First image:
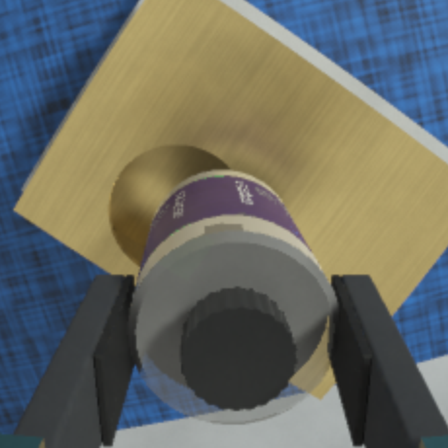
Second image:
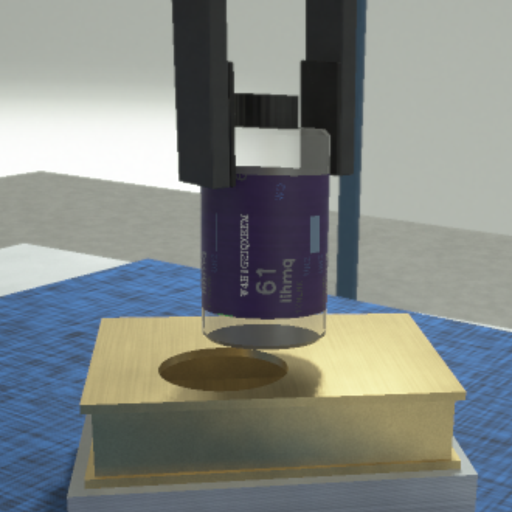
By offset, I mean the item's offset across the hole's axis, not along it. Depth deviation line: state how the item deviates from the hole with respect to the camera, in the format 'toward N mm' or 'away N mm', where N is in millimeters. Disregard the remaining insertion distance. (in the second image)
away 5 mm
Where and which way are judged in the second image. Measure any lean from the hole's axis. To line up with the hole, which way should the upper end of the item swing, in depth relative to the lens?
Toward the lens
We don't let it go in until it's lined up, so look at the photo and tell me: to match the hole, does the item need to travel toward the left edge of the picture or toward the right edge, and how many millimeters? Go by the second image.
Toward the left edge, 16 mm
